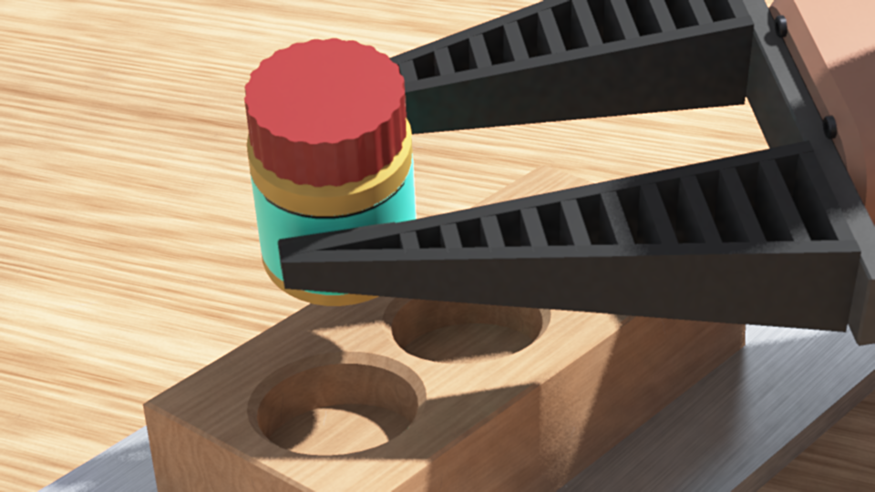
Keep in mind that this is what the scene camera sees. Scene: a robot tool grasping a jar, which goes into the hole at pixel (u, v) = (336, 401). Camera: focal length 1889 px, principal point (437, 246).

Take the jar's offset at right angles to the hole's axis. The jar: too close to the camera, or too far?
Too far

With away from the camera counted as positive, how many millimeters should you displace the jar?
-19.6 mm

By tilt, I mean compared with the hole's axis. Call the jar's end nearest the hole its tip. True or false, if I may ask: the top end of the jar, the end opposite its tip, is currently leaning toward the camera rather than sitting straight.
True

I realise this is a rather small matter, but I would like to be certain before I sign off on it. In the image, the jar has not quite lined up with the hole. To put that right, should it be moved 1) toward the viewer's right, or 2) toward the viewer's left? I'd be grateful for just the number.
2

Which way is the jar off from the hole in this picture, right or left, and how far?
Right, 4.1 mm

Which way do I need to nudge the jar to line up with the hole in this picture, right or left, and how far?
Left, 4.1 mm
